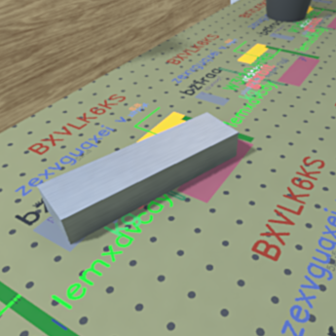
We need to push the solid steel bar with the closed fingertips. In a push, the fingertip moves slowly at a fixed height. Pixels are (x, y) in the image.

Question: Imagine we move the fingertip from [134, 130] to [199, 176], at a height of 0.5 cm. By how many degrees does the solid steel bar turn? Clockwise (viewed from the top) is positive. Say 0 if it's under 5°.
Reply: 40
